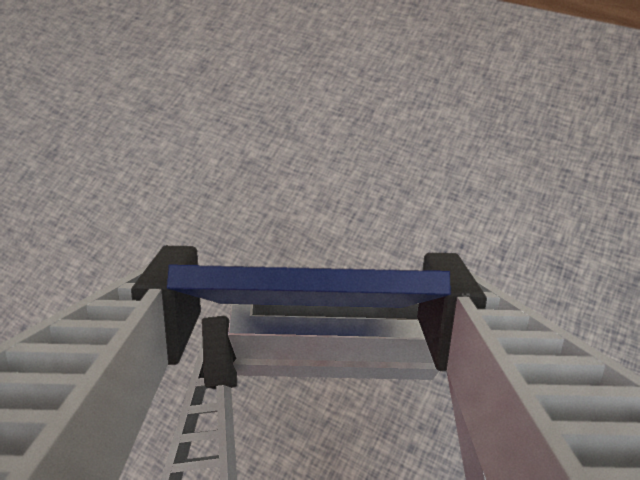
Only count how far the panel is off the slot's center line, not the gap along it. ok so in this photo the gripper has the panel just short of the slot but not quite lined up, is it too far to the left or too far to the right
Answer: too far to the left
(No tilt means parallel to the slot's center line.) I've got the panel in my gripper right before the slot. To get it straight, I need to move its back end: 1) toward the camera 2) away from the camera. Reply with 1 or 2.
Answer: 2
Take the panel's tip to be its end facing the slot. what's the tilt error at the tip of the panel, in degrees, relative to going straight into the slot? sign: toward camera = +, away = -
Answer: -20°
